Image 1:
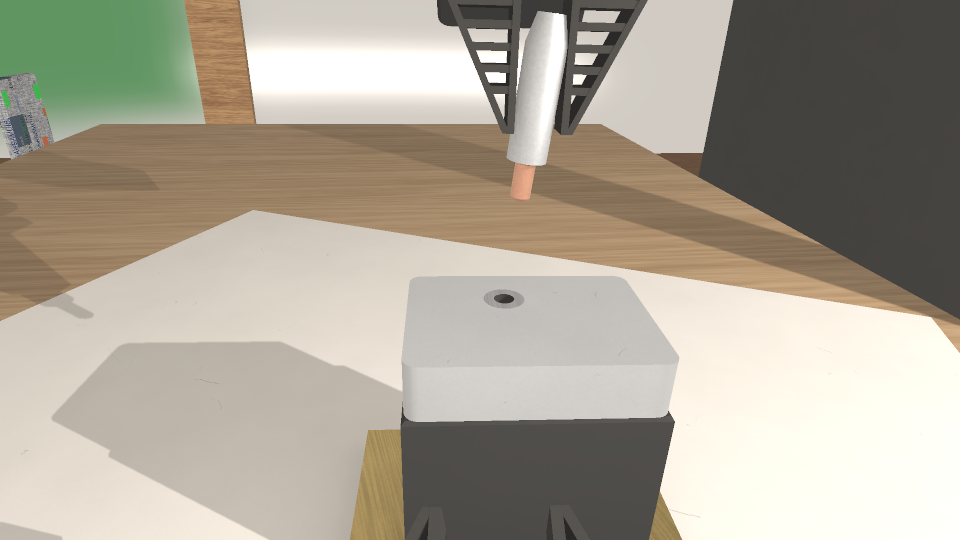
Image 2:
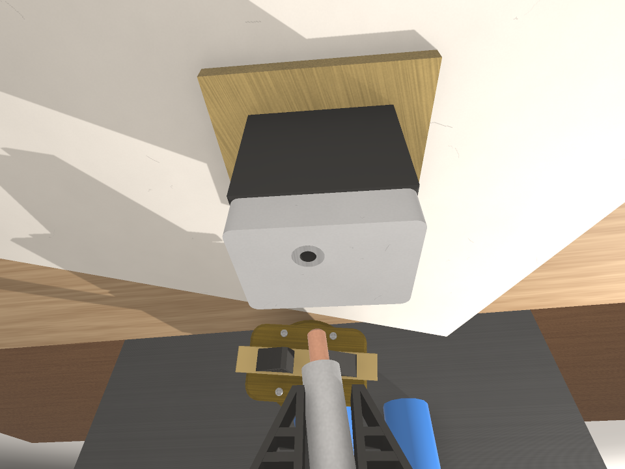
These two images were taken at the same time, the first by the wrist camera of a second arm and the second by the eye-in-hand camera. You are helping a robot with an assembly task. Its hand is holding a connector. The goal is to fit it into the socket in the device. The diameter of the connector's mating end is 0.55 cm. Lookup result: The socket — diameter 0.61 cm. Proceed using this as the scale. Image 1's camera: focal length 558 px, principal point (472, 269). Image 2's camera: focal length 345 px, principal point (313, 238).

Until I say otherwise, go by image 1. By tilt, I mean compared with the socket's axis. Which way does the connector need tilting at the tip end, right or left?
Right
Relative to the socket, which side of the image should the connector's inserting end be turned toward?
Right
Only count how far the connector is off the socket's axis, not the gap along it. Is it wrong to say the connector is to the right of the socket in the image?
No
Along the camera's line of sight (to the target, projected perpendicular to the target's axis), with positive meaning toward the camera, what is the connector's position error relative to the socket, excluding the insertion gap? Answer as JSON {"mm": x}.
{"mm": -1}
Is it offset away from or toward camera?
Away
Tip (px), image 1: (519, 199)
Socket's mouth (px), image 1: (504, 298)
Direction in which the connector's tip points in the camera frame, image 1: [-0.13, 0.90, 0.42]
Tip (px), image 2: (316, 331)
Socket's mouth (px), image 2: (308, 256)
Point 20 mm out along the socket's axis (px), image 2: (307, 304)
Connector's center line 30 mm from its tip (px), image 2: (330, 445)
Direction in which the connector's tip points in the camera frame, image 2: [-0.11, -0.73, 0.67]
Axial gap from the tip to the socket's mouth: 30 mm
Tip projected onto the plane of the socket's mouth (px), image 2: (315, 254)
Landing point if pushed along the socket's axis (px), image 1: (513, 296)
